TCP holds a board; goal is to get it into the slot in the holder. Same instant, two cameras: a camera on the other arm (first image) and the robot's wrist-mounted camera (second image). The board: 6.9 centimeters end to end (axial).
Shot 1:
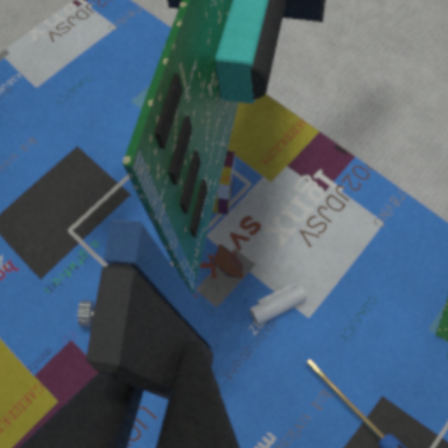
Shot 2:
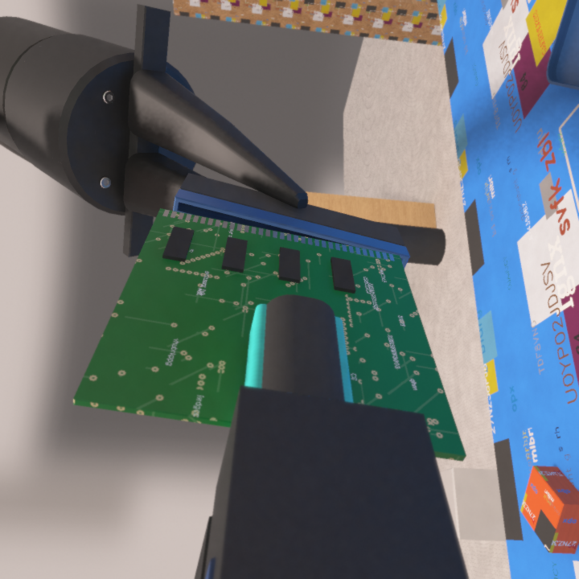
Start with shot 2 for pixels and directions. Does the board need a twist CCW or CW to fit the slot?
It needs a 3° twist CW.

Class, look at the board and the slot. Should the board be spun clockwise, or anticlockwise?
clockwise

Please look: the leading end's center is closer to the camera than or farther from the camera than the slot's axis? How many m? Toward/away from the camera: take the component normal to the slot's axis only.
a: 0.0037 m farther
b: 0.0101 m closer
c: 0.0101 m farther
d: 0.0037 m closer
d

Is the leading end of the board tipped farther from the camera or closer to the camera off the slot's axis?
closer

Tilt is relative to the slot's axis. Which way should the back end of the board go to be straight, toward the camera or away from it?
Toward the camera, by 6°.

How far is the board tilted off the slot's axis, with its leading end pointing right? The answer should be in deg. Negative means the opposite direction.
0
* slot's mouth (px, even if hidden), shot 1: [177, 286]
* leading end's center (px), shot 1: [165, 245]
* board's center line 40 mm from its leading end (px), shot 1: [206, 97]
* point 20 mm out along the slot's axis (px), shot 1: [189, 203]
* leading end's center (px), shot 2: [282, 234]
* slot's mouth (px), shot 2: [293, 235]
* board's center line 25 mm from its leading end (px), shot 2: [281, 285]
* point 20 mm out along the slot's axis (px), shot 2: [294, 266]
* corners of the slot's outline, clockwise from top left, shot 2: [179, 202], [403, 258], [400, 266], [178, 210]
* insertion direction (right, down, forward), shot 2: [0.00, -0.50, 0.87]
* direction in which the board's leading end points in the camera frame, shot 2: [0.00, -0.58, 0.81]
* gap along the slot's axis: 0.0078 m
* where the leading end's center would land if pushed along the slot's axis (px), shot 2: [283, 224]
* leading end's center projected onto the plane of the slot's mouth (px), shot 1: [160, 280]

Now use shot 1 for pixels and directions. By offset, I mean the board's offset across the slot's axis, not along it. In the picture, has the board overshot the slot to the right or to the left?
It has overshot to the left.

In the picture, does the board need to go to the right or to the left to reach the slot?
It needs to go to the right.
